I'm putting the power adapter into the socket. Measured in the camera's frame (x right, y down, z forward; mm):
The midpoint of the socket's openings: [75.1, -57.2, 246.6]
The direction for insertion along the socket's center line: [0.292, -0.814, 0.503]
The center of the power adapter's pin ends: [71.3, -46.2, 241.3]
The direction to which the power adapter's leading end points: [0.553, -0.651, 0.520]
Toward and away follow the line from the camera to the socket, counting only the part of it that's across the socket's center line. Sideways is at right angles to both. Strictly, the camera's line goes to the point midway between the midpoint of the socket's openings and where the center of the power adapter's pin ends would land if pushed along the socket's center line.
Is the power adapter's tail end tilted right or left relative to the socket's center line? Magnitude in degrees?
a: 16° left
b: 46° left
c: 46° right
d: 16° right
a
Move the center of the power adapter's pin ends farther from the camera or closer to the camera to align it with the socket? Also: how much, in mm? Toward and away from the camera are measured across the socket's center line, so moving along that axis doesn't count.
closer, 1.2 mm
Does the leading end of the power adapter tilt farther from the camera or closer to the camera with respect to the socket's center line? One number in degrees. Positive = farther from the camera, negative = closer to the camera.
8
